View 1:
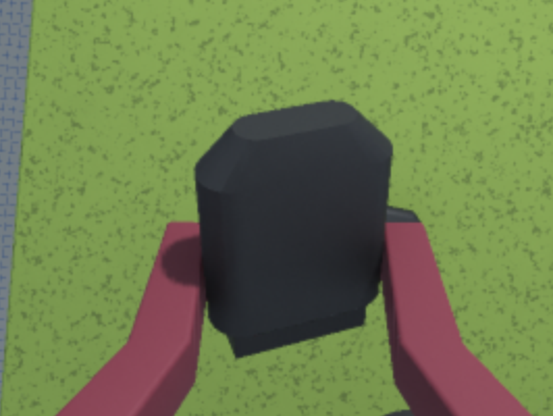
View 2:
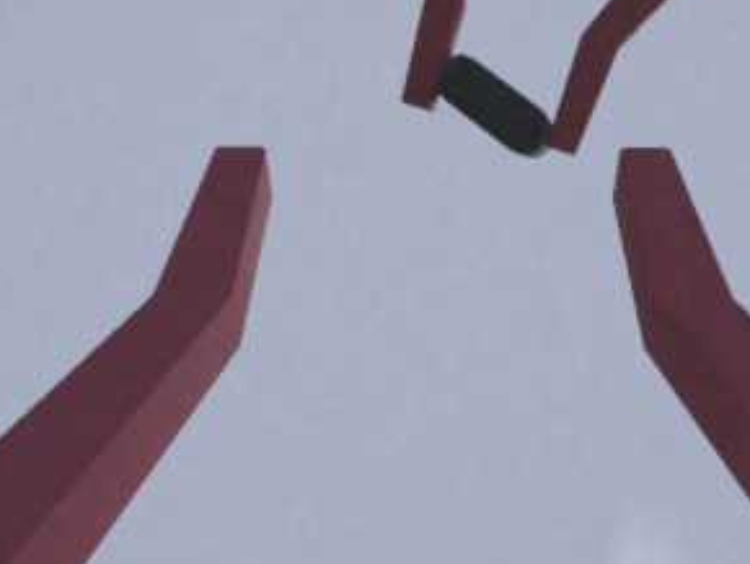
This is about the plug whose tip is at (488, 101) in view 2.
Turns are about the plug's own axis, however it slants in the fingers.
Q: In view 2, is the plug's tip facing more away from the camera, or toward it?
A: Toward
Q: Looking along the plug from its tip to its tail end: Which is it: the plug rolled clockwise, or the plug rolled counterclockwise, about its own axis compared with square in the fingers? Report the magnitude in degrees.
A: Clockwise, 20°
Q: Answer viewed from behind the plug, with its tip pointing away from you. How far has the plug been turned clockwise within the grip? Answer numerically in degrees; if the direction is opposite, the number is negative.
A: -20
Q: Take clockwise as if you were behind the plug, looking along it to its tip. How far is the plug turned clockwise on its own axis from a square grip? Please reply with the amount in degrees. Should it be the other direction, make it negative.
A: -20
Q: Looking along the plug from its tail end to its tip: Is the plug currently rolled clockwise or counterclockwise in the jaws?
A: Counterclockwise
